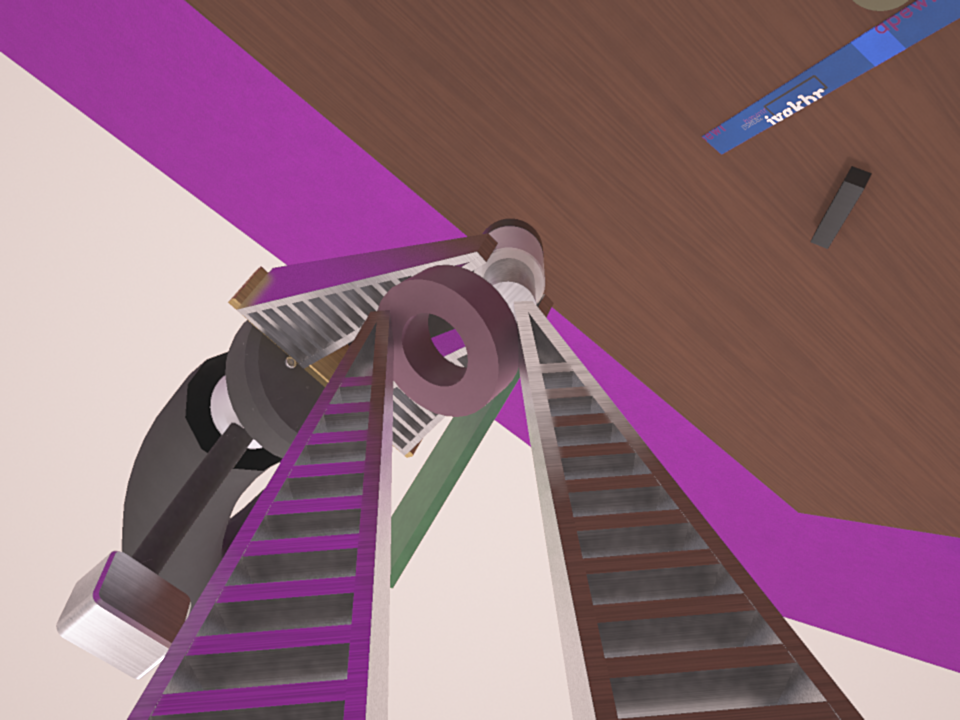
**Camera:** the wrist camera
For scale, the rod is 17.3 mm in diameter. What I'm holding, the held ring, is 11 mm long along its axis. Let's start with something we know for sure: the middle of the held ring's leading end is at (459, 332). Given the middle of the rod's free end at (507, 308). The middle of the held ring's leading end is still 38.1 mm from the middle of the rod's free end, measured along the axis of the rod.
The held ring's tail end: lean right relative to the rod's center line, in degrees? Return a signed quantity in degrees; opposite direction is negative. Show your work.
Leading end at (459, 332)
10 mm back along its center line: (436, 348)
If it were straight, that would be at (456, 348)
The difference has a component of 19.7 px left
At about 4.16 px/mm, that's 19.7 / 4.16 = 4.7 mm
Its tail end leans asin(4.7 / 10) = 28° that way, so its leading end points right
=> -28
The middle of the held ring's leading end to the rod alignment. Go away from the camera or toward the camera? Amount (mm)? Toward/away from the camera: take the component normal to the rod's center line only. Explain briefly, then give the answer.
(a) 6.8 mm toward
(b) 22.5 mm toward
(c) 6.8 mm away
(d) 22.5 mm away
Leading end at (459, 332), rod at (507, 308)
Gap along the axis ≈ 38.1 mm
Pushed straight on, it lands at (469, 282)
Its miss has a component of 21.5 px toward the camera
Scale that way ≈ 3.15 px/mm
Offset = 21.5 / 3.15 = 6.8 mm
=> c
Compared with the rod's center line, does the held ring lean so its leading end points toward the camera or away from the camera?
Toward
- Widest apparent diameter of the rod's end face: 57 px
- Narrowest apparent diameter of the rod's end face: 53 px
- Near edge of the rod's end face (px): (510, 281)
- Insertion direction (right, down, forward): [0.05, -0.42, 0.91]
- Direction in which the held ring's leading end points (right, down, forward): [0.52, -0.41, 0.75]
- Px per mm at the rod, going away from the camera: 3.1
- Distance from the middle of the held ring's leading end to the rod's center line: 14.1 mm
